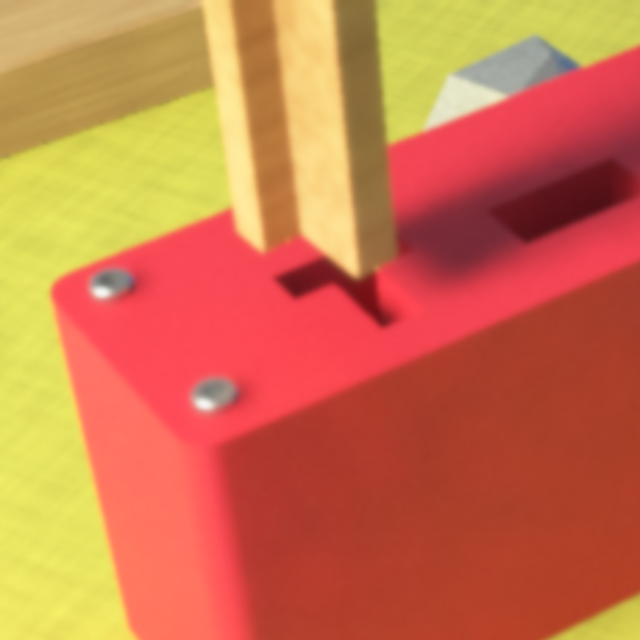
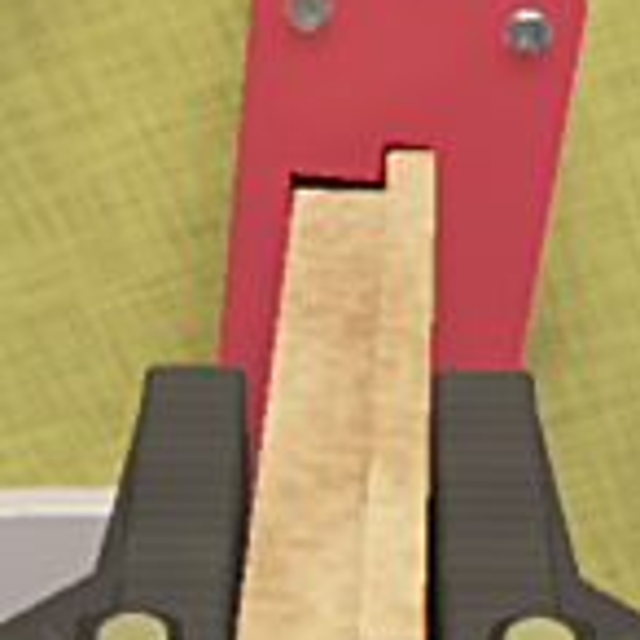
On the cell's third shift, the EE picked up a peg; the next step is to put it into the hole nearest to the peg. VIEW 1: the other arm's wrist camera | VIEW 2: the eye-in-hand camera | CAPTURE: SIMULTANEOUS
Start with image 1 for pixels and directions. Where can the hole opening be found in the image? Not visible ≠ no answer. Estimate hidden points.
(366, 285)
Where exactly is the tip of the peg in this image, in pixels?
(335, 240)
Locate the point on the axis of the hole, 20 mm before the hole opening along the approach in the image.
(347, 101)
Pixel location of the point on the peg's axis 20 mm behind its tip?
(315, 53)
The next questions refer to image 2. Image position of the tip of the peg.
(364, 209)
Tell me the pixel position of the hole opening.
(354, 200)
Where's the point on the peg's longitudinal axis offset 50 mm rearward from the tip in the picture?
(340, 517)
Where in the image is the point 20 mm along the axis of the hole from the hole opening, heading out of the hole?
(354, 307)
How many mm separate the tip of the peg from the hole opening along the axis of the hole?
5.8 mm
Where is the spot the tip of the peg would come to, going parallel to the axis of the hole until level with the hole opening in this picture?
(364, 180)
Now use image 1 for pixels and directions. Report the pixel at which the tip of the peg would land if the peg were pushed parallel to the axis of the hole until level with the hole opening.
(341, 291)
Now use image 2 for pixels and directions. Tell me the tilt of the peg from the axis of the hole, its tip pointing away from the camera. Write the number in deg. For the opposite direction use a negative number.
1
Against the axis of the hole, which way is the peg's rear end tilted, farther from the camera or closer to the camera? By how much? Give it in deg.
Closer, 1°
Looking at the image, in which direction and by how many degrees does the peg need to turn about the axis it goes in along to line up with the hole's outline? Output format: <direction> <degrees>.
clockwise 6
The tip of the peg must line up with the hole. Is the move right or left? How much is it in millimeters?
Left, 1.0 mm
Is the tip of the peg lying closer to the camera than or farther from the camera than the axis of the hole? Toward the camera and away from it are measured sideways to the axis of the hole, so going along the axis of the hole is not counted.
Closer
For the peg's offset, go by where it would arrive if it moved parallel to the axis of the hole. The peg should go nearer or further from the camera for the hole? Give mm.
Further, 2.3 mm.
